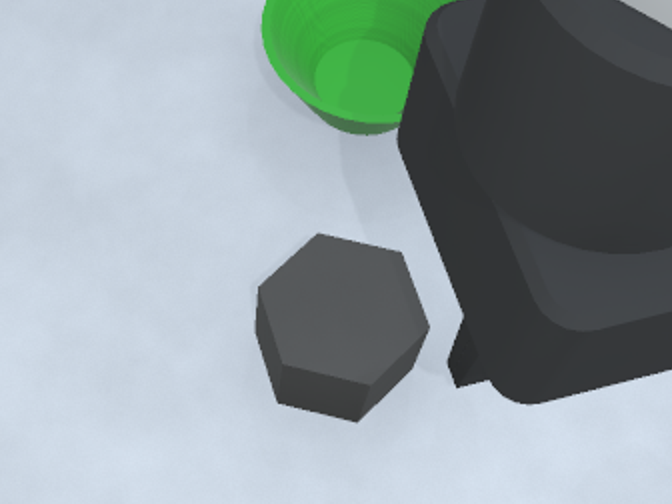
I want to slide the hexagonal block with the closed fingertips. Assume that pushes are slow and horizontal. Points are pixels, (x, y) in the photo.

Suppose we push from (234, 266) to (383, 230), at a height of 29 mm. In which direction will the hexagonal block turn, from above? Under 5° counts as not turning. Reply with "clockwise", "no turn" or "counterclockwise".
clockwise

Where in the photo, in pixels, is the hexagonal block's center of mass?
(337, 329)
